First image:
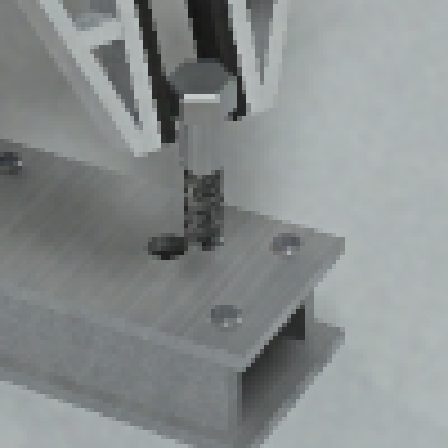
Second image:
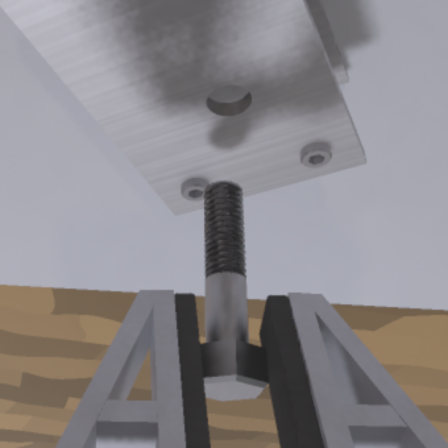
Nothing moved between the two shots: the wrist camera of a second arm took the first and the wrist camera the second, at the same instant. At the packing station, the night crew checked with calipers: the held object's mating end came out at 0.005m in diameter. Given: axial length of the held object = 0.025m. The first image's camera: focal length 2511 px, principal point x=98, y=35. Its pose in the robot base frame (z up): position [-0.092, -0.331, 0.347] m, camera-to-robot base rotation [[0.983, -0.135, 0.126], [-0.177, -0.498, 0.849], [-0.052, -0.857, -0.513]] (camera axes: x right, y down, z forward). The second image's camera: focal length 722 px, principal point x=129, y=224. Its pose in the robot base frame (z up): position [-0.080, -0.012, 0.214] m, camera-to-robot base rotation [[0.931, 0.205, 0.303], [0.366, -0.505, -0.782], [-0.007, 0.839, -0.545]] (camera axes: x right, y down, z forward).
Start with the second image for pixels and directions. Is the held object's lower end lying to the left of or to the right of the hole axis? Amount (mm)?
1.6 mm left
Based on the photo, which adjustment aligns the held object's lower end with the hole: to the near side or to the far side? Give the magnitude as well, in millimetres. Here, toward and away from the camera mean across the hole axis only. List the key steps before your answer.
The second image: leading end at x=223, y=190, hole at x=229, y=101
The first image: leading end at x=204, y=240, hole at x=167, y=246
Let g be the gap along the axis, d the offset away from the second image's camera, and s the offset to the right in the second image
s ≈ -1.6 mm
In the second image it looks 10.9 mm out along the axis: 0.74 g + 0.67 d + 0.01 s = 10.9
In the first image it looks 0.7 mm out along the axis: 0.81 g - 0.44 d + 0.38 s = 0.7
Solving: g = 6.5 mm, d = 9.1 mm
Answer: 9.1 mm to the near side
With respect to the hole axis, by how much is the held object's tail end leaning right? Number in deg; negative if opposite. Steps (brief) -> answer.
Leading end at x=223, y=190
20 mm back along its center line: x=227, y=342
If it were straight, that would be at x=234, y=338
The difference has a component of 8.3 px left
At about 9.1 px/mm, that's 8.3 / 9.1 = 0.9 mm
Its tail end leans asin(0.9 / 20) = 3° that way, so its leading end points right
Answer: -3
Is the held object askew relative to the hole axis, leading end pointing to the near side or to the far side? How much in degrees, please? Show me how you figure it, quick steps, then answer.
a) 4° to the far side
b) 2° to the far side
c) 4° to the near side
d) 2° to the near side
Leading end at x=223, y=190
20 mm back along its center line: x=227, y=342
If it were straight, that would be at x=234, y=338
The difference has a component of 4.8 px to the far side
At about 3.68 px/mm, that's 4.8 / 3.68 = 1.3 mm
Its tail end leans asin(1.3 / 20) = 4° that way, so its leading end points to the near side
Answer: c
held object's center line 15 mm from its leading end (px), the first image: x=202, y=146
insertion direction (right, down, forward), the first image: [0.05, 0.86, 0.51]
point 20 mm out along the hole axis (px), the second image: x=242, y=244
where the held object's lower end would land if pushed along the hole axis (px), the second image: x=220, y=149
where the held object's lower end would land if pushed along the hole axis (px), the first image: x=205, y=281
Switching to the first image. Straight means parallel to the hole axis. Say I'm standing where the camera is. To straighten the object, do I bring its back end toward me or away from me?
Away
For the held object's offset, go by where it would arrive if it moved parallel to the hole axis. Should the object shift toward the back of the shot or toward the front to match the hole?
Toward the back
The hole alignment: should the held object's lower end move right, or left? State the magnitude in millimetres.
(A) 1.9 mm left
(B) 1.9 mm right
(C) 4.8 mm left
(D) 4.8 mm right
C
